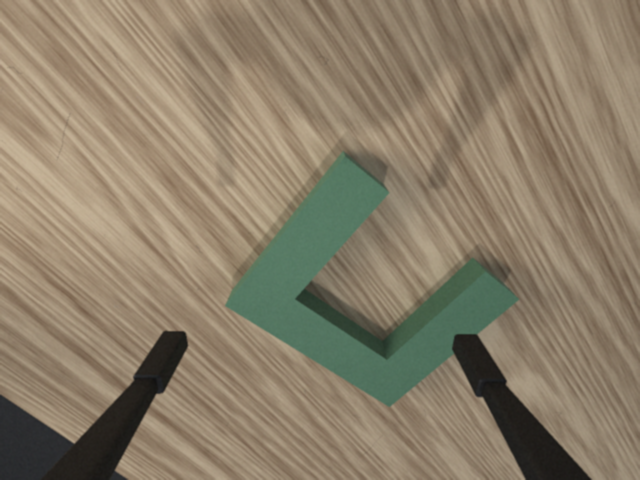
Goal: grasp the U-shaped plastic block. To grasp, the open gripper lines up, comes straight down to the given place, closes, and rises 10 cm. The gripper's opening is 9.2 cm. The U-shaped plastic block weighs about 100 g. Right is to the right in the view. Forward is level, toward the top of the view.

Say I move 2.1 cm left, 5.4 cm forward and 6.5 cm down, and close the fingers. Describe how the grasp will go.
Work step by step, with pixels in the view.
Open fingertips: (175, 150) and (375, 152)
Their height above the table: 0.7 cm
Way in: clear.
The fingers overlap it by 1.0 cm from their tips.
They only catch its edge, so the first finger pushes it aside.
Answer: A finger catches its edge, and pushes it aside.
